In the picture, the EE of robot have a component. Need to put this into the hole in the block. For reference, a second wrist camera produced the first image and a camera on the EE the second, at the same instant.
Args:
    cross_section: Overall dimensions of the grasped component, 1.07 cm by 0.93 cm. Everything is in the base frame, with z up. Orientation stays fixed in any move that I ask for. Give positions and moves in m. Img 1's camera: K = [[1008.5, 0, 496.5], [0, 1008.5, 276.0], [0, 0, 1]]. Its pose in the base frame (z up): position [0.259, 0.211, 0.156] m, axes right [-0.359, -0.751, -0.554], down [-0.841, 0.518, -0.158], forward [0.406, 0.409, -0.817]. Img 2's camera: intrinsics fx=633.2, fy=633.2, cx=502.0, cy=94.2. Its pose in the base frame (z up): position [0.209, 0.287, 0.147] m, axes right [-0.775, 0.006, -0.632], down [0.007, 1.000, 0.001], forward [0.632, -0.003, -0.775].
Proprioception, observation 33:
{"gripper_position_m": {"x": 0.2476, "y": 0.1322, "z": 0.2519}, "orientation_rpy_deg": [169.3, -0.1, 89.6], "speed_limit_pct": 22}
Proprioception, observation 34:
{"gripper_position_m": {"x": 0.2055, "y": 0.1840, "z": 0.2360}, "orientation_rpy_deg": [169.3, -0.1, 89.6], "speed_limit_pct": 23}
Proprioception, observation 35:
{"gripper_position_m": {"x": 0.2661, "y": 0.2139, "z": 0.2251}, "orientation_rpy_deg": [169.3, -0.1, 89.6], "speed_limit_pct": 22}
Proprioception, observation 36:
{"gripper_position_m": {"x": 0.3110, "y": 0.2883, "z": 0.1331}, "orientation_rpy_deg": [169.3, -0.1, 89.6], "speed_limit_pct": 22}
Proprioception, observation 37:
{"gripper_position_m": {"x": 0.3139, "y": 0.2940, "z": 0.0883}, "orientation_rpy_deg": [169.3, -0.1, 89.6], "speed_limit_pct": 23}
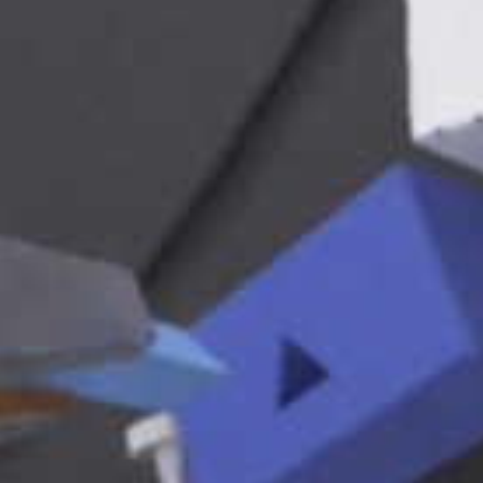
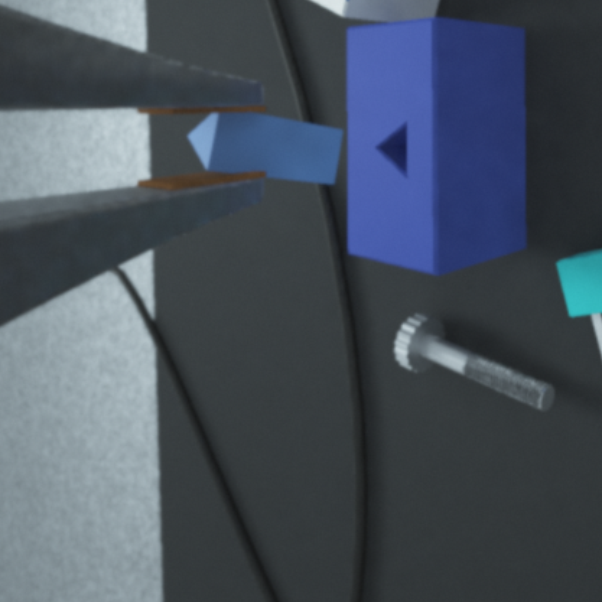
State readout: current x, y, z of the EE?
{"x": 0.3139, "y": 0.2940, "z": 0.0883}
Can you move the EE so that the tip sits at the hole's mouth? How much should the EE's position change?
{"x": 0.0013, "y": -0.0001, "z": -0.0186}
